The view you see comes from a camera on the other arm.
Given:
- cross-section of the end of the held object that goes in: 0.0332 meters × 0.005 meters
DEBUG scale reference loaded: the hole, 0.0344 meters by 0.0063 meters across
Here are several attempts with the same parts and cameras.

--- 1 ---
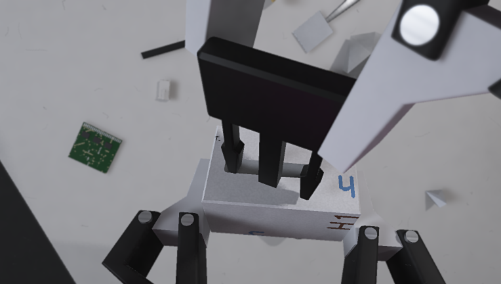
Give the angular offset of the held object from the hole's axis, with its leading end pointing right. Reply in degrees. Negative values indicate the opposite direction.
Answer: 0

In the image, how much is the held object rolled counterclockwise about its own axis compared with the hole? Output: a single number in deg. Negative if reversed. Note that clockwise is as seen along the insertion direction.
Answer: -18

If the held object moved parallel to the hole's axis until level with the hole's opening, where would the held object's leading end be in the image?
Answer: (269, 186)

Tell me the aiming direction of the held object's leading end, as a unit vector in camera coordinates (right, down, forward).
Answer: [-0.06, 0.55, 0.83]

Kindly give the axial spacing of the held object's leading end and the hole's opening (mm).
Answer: 5.0

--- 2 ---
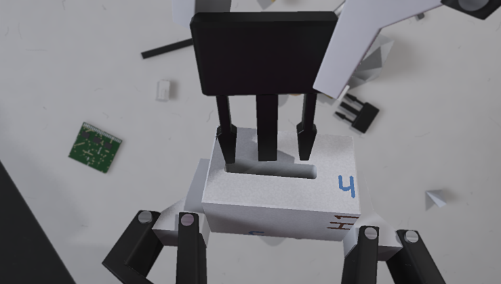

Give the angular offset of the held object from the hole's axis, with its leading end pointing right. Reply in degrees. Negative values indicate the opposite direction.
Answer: 3

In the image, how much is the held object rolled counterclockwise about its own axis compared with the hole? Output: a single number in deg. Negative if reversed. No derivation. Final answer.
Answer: 6

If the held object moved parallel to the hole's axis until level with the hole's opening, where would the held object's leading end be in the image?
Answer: (266, 164)

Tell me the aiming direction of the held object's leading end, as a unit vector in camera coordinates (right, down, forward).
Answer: [-0.02, 0.70, 0.71]

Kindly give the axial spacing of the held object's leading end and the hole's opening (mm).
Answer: 5.3

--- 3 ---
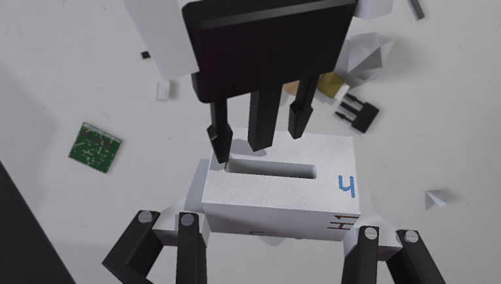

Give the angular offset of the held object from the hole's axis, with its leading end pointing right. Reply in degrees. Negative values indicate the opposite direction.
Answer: -3

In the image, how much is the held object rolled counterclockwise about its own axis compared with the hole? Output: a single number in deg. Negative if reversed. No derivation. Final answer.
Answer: 29

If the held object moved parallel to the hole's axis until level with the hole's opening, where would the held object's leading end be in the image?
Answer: (258, 168)

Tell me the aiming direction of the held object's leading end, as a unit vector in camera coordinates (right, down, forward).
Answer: [-0.12, 0.54, 0.83]

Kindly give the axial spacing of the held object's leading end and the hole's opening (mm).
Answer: 15.4

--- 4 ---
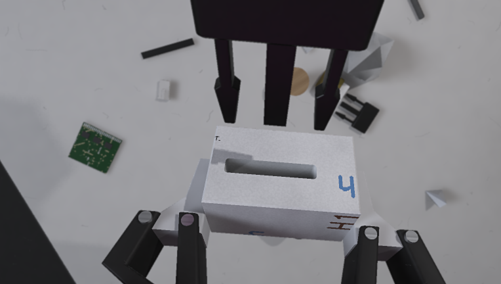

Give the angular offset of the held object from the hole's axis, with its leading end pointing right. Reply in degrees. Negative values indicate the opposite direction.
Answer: 0

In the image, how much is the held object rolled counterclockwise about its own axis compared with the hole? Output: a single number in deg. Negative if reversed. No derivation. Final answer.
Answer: 0

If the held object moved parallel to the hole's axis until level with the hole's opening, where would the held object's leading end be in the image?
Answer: (270, 168)

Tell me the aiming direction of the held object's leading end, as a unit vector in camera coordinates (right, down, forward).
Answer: [-0.06, 0.55, 0.83]

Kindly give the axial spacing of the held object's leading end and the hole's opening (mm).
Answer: 27.7

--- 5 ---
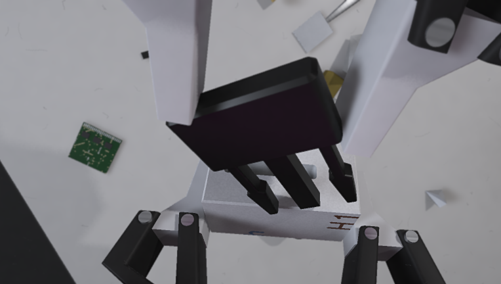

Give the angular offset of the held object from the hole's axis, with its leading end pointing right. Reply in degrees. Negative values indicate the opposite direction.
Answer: 29

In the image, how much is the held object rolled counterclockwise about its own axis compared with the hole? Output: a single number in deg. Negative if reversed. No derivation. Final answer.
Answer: 0

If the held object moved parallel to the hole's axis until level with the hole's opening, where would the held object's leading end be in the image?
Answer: (307, 210)

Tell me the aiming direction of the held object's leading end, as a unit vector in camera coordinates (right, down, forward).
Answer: [0.41, 0.58, 0.70]

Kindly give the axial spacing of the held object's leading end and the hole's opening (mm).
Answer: 7.3

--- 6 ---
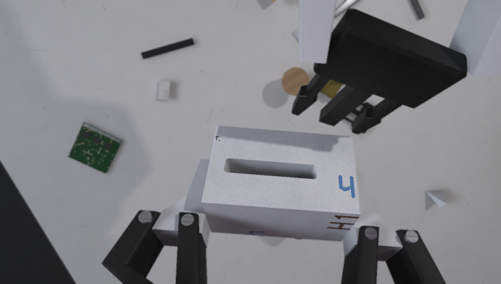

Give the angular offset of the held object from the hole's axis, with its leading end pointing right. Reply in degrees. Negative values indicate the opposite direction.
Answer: -17

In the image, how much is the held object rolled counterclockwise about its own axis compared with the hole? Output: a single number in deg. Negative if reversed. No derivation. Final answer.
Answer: -5

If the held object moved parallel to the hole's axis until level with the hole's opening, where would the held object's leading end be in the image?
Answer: (324, 126)

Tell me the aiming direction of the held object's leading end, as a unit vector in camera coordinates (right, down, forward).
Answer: [-0.30, 0.28, 0.91]

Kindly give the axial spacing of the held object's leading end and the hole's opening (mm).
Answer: 4.7

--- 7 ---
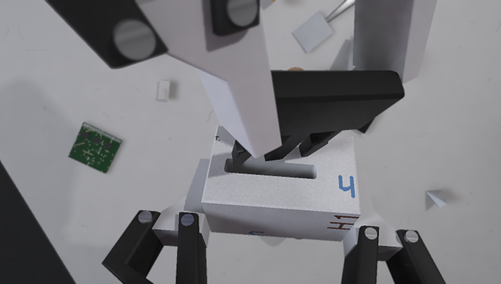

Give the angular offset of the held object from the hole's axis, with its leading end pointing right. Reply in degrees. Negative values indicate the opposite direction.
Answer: -17

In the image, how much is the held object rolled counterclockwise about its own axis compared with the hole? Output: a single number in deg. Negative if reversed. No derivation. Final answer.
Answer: 19

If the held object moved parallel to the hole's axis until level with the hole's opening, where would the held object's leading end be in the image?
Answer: (271, 160)

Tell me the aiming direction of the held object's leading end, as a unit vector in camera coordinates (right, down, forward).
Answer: [-0.34, 0.31, 0.89]

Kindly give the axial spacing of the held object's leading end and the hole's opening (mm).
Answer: 4.2

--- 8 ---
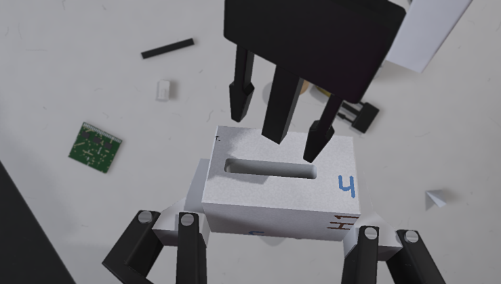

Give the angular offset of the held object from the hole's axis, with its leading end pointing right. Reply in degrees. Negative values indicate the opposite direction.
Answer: -6

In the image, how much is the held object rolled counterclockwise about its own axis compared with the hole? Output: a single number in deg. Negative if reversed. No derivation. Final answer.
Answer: -26

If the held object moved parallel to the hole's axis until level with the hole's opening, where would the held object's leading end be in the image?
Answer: (270, 168)

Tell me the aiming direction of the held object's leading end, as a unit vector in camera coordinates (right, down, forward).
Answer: [-0.17, 0.55, 0.82]

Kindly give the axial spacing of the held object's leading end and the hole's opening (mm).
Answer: 20.0
